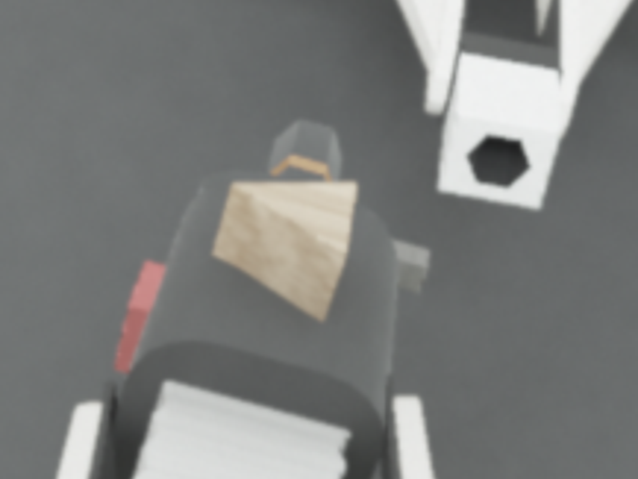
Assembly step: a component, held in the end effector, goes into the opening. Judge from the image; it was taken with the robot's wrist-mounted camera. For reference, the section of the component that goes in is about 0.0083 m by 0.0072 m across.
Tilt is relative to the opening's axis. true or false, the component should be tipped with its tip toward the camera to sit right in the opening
true

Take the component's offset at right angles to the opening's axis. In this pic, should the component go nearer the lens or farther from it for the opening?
Farther

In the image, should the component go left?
No

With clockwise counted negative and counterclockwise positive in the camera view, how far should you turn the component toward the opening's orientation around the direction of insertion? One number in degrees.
+7°

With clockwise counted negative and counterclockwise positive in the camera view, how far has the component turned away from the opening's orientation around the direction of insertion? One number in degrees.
-7°

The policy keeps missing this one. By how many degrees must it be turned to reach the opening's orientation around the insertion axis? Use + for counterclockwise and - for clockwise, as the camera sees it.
7°
